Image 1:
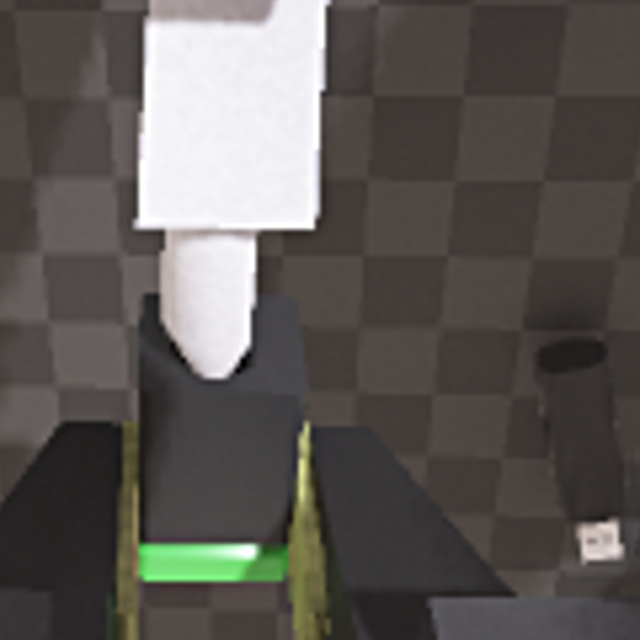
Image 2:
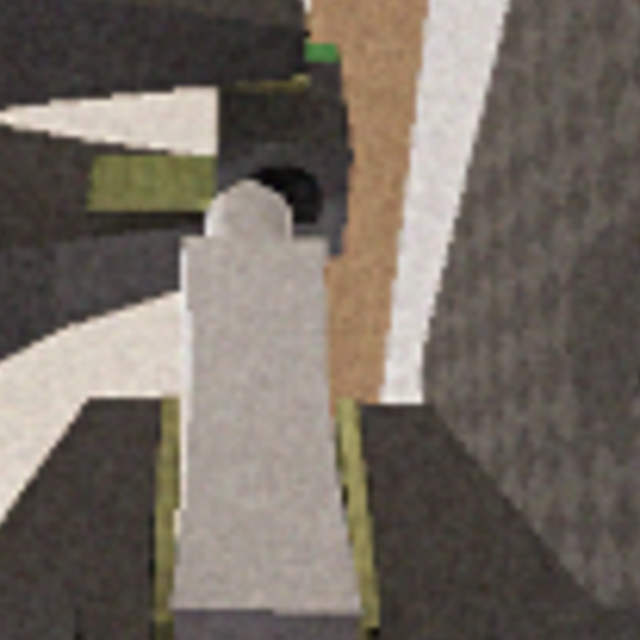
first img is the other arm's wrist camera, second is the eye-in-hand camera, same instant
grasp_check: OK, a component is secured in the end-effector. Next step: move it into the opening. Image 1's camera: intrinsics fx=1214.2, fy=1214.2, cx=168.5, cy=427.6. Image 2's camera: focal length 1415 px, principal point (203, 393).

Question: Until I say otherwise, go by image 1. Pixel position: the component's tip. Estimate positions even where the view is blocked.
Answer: (214, 363)
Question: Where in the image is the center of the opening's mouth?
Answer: (220, 340)
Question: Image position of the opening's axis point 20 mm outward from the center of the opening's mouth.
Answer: (232, 124)
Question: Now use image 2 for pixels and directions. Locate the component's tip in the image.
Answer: (248, 197)
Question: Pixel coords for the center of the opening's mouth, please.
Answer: (281, 202)
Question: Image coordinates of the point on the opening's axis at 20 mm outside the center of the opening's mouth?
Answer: (288, 318)
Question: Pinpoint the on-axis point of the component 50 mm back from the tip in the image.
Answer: (258, 550)
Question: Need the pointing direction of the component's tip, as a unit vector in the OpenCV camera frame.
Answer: [0.01, -0.64, 0.77]
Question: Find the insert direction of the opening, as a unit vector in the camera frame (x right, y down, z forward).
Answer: [0.01, -0.64, 0.77]
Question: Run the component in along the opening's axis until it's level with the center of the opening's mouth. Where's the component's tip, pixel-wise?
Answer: (248, 196)
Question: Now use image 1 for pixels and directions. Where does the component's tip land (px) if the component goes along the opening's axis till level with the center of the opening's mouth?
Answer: (214, 365)
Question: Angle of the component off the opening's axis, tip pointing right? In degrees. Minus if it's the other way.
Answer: 0
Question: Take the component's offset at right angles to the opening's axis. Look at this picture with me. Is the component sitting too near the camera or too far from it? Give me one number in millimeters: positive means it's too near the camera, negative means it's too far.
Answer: +3.4 mm
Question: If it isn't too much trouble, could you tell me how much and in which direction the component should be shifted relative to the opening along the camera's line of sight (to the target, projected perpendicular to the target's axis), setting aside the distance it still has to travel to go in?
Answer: 3.4 mm away from the camera
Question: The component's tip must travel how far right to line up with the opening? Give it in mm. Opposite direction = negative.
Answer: +0.4
